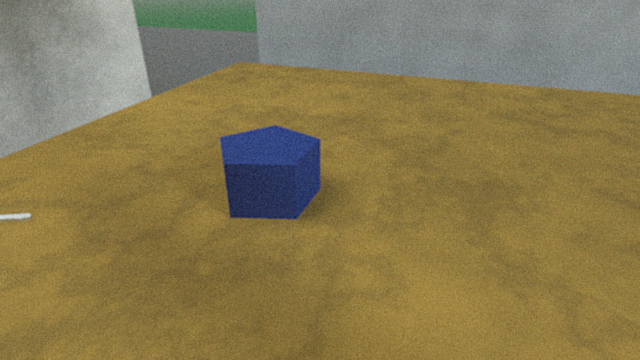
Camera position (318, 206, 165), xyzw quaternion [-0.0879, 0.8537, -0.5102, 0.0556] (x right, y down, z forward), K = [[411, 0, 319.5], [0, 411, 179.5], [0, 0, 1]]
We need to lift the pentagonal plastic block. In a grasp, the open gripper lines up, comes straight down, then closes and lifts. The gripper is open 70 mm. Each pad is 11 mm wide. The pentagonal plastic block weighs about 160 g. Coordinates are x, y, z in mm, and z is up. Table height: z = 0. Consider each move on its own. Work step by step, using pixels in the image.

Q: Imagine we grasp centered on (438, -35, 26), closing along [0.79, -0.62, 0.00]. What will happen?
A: Open fingertips: (204, 162) and (252, 197)
Their height above the table: 26 mm
Way in: clear.
The fingers overlap it by 17 mm from their tips.
They meet a corner or a slope.
That's too steep for friction to hold.
Answer: It slips out as the fingers close.

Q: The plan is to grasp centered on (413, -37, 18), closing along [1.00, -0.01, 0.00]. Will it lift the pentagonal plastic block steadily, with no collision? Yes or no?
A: Open fingertips: (216, 186) and (309, 196)
Their height above the table: 18 mm
Way in: clear.
The fingers overlap it by 26 mm from their tips.
Width at the pads: 57 mm
Once gripped, the pads press on it about 20° from head-on.
Weight: about 160 g
Center of mass: (268, 170), 25 mm horizontally from the middle of where it's gripped
The pads can hold that.
Answer: Yes

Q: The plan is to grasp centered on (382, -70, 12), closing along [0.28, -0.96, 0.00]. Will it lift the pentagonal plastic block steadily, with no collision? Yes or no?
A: Open fingertips: (310, 161) and (316, 204)
Their height above the table: 12 mm
Way in: clear.
The fingers overlap it by 31 mm from their tips.
They meet a corner or a slope.
That's too steep for friction to hold.
Answer: No

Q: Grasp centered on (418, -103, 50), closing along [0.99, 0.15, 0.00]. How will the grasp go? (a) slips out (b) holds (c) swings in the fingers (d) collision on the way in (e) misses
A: Open fingertips: (237, 117) and (321, 118)
Their height above the table: 50 mm
Way in: clear.
Between the pads: nothing. They close 6 mm short of it.
Answer: e
